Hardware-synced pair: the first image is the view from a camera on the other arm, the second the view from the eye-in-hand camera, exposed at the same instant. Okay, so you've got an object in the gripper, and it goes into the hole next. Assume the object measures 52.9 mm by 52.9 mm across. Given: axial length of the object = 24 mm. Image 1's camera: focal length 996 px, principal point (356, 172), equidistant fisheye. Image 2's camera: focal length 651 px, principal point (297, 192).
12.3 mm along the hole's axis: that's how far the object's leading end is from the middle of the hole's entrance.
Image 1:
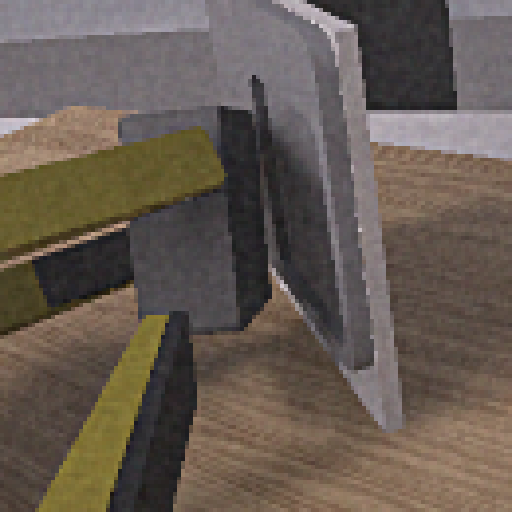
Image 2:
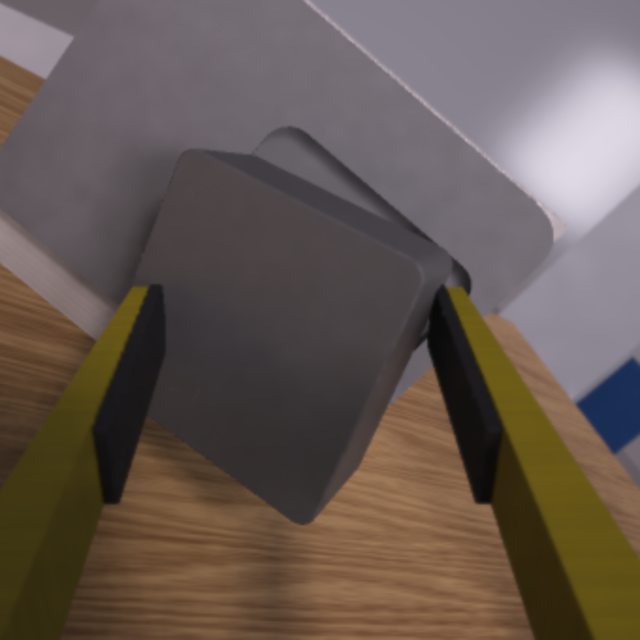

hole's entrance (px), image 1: (294, 204)
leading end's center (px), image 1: (247, 211)
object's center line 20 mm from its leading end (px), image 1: (171, 218)
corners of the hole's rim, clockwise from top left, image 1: (248, 69), (314, 124), (347, 355), (279, 263)
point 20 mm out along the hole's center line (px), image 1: (219, 222)
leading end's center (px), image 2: (296, 308)
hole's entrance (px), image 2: (302, 289)
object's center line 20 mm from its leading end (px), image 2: (253, 325)
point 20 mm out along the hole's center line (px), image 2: (288, 327)
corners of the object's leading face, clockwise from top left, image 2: (244, 149), (459, 255), (353, 479), (164, 351)
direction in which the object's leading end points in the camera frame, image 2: [0.41, 0.00, 0.91]
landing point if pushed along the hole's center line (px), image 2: (304, 286)
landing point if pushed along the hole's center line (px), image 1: (293, 200)
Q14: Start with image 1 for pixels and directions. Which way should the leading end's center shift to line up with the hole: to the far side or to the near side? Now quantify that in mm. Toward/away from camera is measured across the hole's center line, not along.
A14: far side, 0.4 mm
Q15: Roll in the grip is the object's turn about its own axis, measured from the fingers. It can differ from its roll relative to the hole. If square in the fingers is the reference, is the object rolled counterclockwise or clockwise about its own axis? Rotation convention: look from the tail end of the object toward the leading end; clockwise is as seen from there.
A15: clockwise
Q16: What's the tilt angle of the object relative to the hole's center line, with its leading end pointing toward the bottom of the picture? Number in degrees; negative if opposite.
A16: +9
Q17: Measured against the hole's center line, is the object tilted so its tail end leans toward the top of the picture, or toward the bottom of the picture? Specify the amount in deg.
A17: up, 9 degrees
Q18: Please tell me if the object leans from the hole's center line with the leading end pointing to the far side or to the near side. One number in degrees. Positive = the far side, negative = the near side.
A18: -20
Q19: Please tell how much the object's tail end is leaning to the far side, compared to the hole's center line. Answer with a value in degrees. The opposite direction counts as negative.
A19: +20
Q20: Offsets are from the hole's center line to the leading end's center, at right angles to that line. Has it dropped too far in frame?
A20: No
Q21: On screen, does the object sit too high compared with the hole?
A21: Yes
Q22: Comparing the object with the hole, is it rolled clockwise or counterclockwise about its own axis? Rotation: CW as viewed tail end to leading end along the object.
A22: counterclockwise
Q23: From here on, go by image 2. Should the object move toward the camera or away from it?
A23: away
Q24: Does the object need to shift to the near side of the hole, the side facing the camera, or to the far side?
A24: far
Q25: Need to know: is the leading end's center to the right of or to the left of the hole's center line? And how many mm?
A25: right, 0.3 mm
